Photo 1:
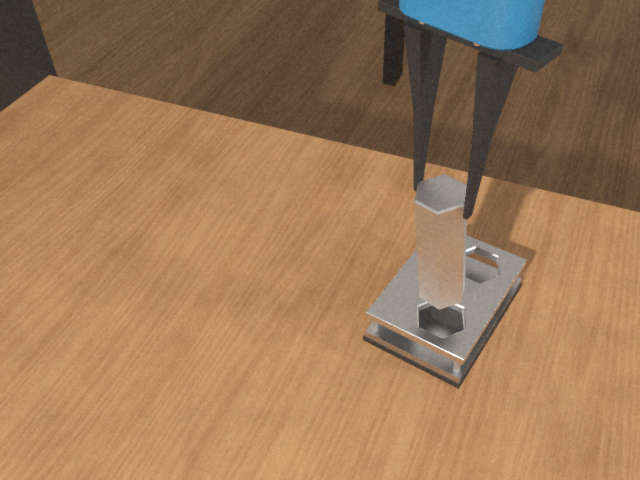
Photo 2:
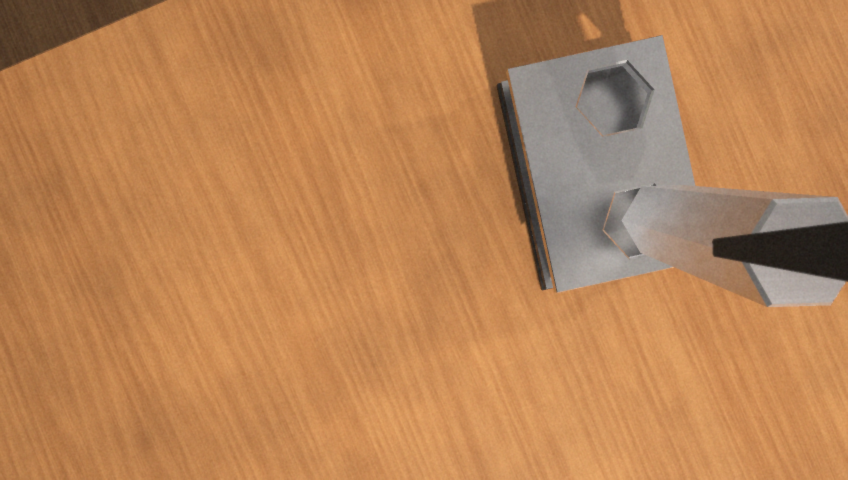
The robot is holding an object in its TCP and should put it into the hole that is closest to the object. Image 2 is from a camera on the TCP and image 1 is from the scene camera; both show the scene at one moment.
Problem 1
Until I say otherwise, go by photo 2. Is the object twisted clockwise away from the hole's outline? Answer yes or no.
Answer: Yes
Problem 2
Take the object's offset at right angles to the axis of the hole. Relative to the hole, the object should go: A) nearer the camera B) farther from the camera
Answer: B
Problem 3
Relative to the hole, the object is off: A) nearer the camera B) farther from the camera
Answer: A
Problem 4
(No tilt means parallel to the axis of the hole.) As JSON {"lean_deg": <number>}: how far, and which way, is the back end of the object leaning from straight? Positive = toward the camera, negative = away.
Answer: {"lean_deg": 2}
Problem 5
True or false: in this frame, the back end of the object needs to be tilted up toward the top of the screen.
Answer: True
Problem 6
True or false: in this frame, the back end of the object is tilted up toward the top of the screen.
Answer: False
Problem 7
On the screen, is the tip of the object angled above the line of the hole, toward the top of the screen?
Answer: Yes
